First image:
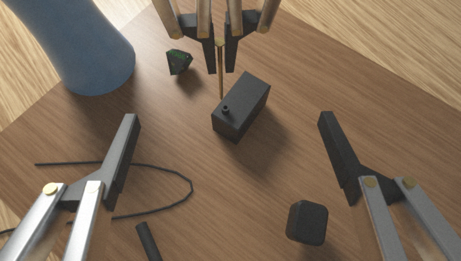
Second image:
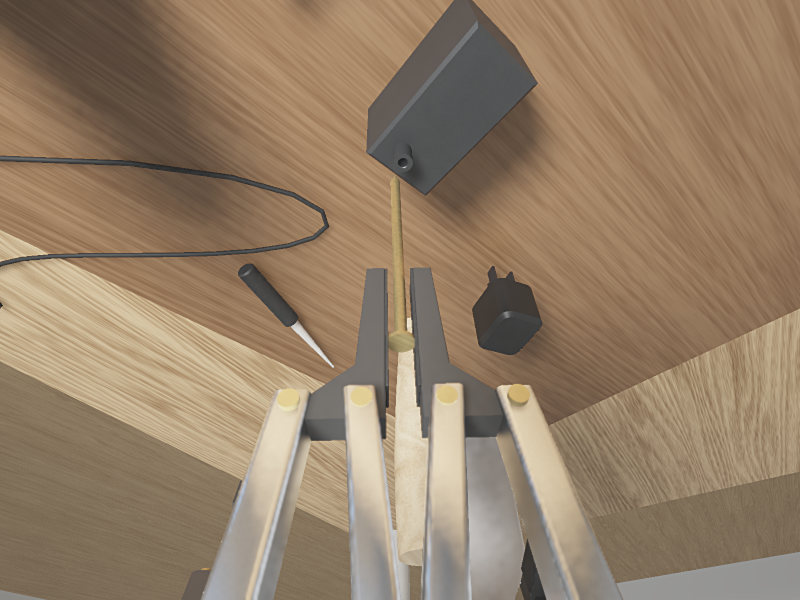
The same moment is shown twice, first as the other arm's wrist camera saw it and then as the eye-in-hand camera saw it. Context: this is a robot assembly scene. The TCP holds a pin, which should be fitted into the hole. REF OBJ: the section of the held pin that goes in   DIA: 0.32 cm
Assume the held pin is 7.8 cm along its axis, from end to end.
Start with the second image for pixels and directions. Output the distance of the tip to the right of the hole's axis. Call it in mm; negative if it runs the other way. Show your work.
Tip at x=394, y=175, hole at x=403, y=163
Gap along the axis ≈ 12.1 mm
Pushed straight in, it lands at x=394, y=158
Its miss has a component of 8.5 px to the left
Scale that way ≈ 2.63 px/mm
Offset = 8.5 / 2.63 = 3.2 mm
Answer: -3.2
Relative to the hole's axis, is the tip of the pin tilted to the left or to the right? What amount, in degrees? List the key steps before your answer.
Tip at x=394, y=175
50 mm back along its center line: x=398, y=266
If it were straight, that would be at x=398, y=266
The difference has a component of 0.0 px to the left
At about 3.5 px/mm, that's 0.0 / 3.5 = 0.0 mm
Its back end leans asin(0.0 / 50) = 0° that way
Answer: 0°
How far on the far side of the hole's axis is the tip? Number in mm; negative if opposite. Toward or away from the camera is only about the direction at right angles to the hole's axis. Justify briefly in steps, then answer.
The second image: tip at x=394, y=175, hole at x=403, y=163
The first image: tip at x=221, y=100, hole at x=225, y=107
Let g be the gap along the axis, d the offset away from the second image's camera, and s the offset to the right in the second image
s ≈ -3.2 mm
In the second image it looks 4.0 mm out along the axis: 0.48 g + 0.87 d + 0.02 s = 4.0
In the first image it looks 6.7 mm out along the axis: 0.44 g - 0.89 d + 0.12 s = 6.7
Solving: g = 12.1 mm, d = -2.0 mm
Answer: -2.0
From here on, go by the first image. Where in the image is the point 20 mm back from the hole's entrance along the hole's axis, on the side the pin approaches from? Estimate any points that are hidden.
x=225, y=97
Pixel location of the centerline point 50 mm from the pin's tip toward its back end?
x=220, y=67
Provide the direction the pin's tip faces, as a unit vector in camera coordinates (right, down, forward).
[-0.02, 0.36, 0.93]
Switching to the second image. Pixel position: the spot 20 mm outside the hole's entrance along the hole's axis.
x=404, y=191
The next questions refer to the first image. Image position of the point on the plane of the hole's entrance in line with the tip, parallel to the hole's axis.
x=221, y=106
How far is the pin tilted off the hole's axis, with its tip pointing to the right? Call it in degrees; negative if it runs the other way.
0
